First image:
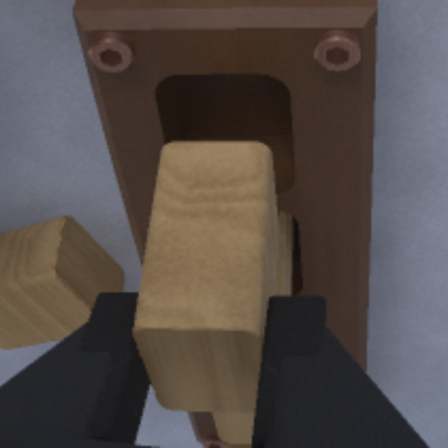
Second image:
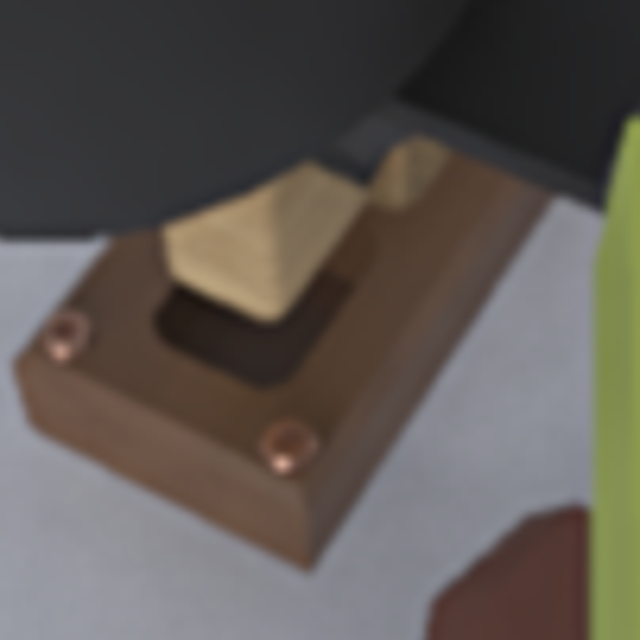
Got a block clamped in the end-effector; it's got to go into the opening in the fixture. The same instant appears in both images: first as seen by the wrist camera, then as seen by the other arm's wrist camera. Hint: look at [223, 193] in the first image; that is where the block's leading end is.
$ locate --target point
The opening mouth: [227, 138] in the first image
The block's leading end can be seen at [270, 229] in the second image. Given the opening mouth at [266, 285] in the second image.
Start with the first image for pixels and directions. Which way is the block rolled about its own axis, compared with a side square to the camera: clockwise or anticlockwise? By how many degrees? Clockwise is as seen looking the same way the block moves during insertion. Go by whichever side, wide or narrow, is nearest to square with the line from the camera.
anticlockwise, 9.5 degrees
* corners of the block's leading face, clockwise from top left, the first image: [159, 140], [271, 140], [280, 239], [181, 238]
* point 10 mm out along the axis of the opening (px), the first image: [222, 188]
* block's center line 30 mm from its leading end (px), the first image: [205, 370]
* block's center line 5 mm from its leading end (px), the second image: [268, 203]
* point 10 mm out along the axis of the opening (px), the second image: [262, 235]
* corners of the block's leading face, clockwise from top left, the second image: [265, 140], [374, 188], [275, 325], [163, 271]
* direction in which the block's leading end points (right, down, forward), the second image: [-0.02, 0.59, 0.81]
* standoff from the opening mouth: 9.5 mm
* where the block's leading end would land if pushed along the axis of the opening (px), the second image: [273, 276]
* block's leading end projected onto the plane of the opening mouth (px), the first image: [228, 145]
